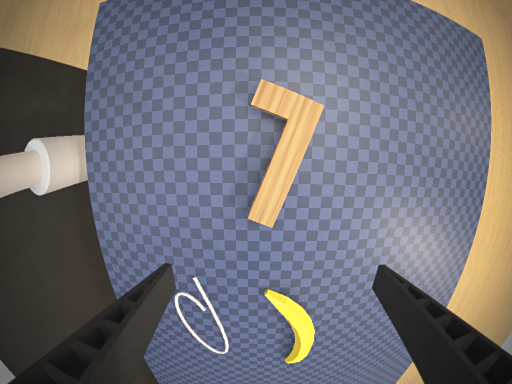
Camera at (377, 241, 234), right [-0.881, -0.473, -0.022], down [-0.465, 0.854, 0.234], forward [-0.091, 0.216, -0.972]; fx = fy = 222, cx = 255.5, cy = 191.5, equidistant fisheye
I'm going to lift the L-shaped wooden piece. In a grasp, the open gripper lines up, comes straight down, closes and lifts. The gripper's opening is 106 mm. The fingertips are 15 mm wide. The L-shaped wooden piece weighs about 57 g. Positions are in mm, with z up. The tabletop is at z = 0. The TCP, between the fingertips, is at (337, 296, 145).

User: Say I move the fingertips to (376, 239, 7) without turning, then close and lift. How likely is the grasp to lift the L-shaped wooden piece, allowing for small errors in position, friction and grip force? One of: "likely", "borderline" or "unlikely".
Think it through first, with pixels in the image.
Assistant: Open fingertips: (211, 137) and (313, 139)
Their height above the table: 7 mm
Way in: clear.
The fingers overlap it by 13 mm from their tips.
Width at the pads: 28 mm
Once gripped, the pads press on it head-on.
Weight: about 57 g
Center of mass: (282, 148), 14 mm horizontally from the middle of where it's gripped
The pads can hold that.
Answer: likely
